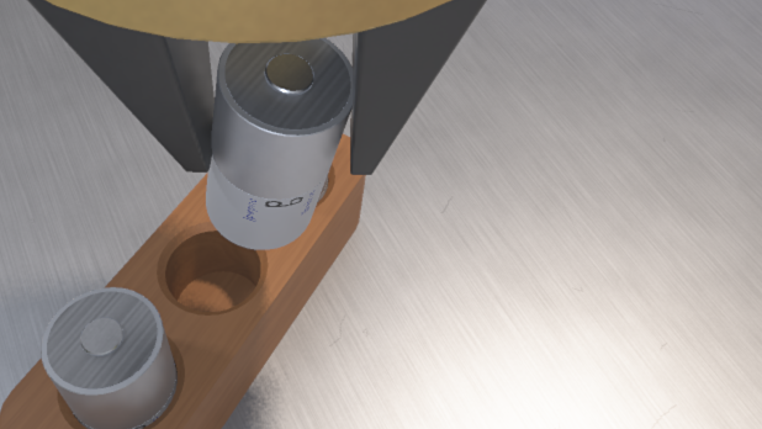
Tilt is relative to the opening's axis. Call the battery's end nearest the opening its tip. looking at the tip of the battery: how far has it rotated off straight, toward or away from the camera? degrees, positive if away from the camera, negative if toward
+8.5°
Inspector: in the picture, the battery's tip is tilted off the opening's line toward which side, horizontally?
Left
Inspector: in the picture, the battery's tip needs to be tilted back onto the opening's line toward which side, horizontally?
Right
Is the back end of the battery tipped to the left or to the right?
right
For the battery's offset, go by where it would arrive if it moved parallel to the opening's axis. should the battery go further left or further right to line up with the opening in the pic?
further left
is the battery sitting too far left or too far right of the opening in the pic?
too far right
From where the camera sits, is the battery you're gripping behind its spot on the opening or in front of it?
In front
